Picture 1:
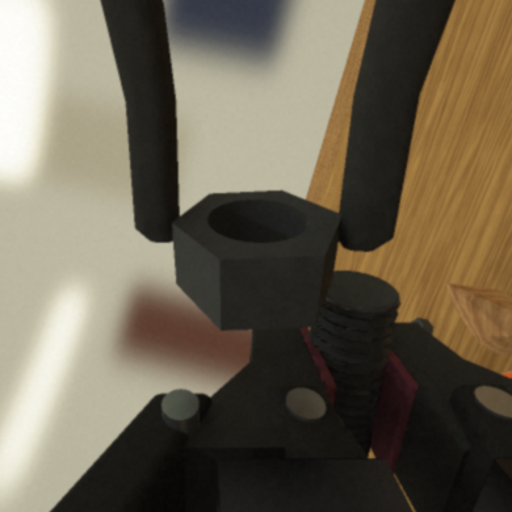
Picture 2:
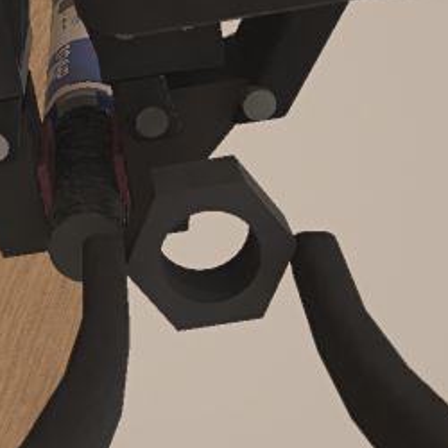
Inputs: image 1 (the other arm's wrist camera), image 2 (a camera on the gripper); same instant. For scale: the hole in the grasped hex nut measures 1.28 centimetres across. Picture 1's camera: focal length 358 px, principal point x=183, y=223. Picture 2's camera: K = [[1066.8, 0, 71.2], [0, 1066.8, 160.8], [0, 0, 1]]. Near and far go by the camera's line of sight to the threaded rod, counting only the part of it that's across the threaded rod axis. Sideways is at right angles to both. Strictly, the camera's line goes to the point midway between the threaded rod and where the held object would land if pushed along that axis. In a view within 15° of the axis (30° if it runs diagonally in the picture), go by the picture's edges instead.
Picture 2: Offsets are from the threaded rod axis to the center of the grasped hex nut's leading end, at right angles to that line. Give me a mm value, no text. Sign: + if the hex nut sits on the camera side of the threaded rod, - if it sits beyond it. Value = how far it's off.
3.4
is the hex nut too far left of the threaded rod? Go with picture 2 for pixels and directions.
no
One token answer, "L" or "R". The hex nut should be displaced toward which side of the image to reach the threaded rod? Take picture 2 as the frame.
L
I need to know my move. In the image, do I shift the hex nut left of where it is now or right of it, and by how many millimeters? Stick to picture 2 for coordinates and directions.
Left of it, 15.6 mm
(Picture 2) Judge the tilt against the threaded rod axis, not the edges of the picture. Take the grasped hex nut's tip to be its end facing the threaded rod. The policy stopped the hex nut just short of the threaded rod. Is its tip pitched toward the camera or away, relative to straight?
Its tip is pitched away from the camera.
